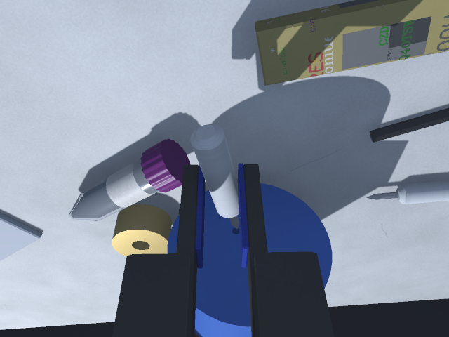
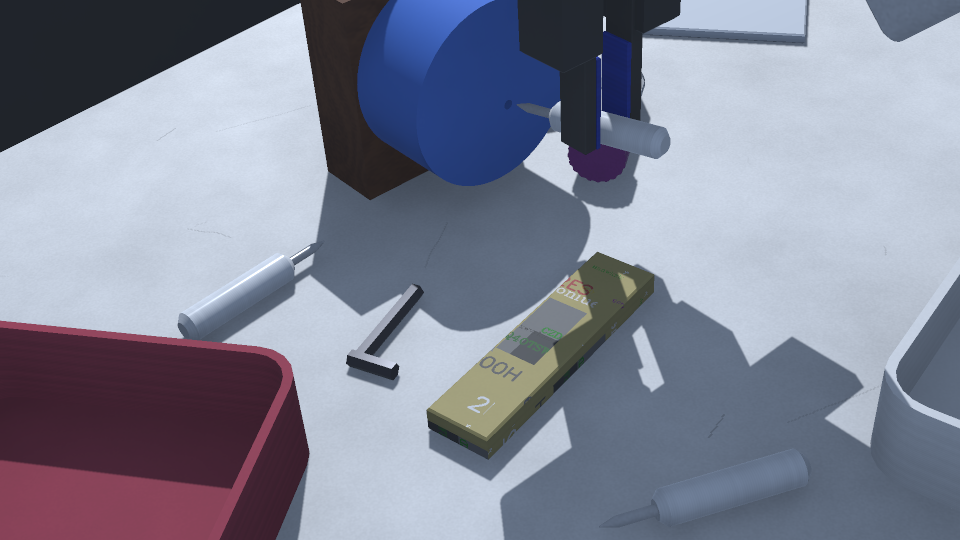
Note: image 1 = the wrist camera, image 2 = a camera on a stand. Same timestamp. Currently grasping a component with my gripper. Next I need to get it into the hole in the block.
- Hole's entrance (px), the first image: x=236, y=230
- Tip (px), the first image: x=237, y=228
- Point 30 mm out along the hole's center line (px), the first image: x=238, y=179
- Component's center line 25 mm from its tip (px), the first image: x=224, y=191
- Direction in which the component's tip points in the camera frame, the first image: [0.18, 0.60, 0.78]
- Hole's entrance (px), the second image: x=508, y=104
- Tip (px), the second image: x=517, y=104
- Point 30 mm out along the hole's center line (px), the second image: x=576, y=141
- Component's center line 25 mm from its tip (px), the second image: x=583, y=122
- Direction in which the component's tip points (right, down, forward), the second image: [-0.76, -0.29, 0.58]
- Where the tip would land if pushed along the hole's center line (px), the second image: x=507, y=99
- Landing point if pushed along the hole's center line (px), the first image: x=236, y=234
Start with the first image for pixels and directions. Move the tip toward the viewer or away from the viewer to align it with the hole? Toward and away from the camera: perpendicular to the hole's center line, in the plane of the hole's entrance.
Away
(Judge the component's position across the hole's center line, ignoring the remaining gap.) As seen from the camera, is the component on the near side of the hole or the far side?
near
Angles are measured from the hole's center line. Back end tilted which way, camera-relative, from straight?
Toward the camera.
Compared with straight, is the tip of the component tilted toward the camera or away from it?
The tip is tilted 6° away from the camera.
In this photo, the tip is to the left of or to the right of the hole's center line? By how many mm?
0.3 mm right
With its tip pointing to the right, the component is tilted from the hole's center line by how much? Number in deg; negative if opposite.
+10
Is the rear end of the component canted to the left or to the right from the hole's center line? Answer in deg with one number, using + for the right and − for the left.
-10
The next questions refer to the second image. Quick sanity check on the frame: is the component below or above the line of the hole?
Above
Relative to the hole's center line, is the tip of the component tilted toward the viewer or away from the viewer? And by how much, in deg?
4° toward
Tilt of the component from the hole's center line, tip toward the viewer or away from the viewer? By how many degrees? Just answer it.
4° toward
